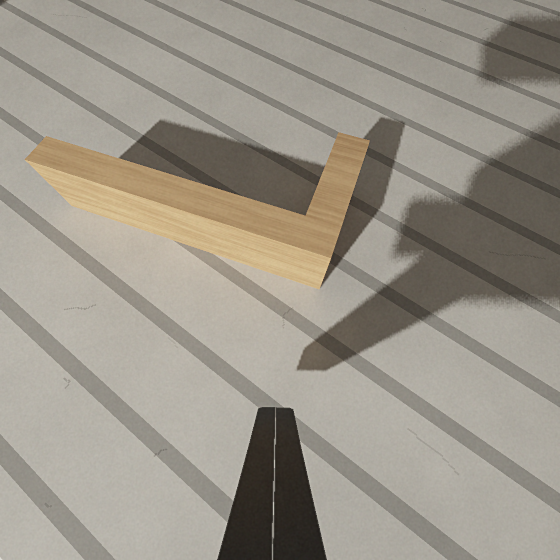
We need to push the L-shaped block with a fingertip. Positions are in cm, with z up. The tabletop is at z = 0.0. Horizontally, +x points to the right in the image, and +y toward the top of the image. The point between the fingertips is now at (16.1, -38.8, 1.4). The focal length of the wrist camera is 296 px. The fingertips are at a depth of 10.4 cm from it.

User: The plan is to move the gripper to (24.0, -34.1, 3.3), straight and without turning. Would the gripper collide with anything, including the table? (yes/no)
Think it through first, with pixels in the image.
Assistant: Path of the gripper's tip: (275, 412) to (498, 269)
Height above the table: 1.4 cm to 3.3 cm
Nothing is in the way.
Answer: no

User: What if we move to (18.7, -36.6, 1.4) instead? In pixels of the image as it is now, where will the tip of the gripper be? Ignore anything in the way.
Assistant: (342, 351)

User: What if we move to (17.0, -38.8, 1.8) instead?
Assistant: (302, 412)
